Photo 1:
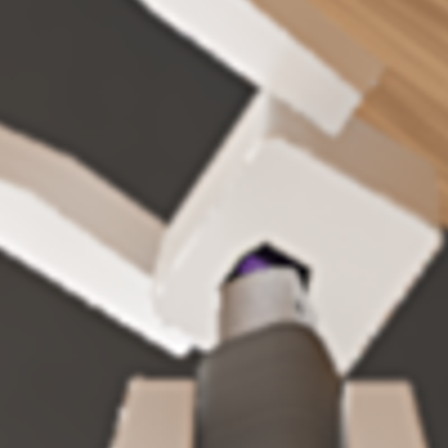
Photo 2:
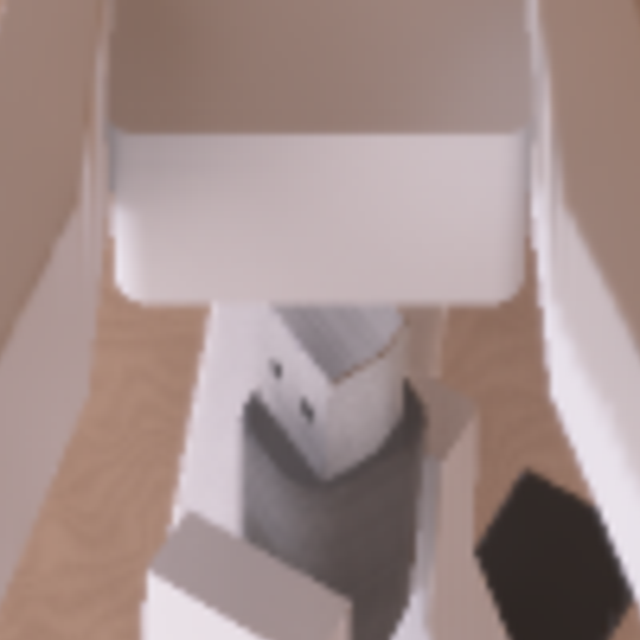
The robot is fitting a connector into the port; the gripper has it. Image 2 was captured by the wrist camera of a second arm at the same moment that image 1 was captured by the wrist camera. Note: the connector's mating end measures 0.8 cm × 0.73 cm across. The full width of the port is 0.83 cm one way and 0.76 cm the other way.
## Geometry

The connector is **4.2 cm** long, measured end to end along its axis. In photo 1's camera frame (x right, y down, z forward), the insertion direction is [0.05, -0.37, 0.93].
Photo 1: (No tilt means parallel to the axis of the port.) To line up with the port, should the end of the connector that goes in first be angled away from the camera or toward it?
away

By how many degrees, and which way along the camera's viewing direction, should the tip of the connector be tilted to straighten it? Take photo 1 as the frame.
3° away from the camera

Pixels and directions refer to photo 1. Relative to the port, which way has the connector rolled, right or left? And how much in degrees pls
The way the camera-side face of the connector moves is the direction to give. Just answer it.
34° right

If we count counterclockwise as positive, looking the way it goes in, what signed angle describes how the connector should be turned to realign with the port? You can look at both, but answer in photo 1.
34°

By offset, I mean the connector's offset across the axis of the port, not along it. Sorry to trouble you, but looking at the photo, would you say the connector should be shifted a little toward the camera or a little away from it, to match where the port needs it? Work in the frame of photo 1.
away

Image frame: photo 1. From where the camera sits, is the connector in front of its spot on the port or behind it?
in front

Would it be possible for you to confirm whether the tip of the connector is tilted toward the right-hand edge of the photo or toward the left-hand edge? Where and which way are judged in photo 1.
It is tilted toward the left-hand edge.

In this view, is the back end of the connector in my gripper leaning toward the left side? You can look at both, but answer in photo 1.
No
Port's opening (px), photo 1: x=269, y=281
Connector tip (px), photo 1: x=271, y=304
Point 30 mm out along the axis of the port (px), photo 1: x=251, y=434
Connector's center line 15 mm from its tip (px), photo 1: x=270, y=390
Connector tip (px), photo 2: x=339, y=315
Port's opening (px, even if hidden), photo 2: x=289, y=189
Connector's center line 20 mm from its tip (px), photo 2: x=331, y=476
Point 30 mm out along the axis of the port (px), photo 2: x=292, y=467
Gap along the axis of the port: 11.4 mm
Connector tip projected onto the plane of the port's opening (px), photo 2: x=340, y=203
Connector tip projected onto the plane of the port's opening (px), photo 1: x=276, y=252
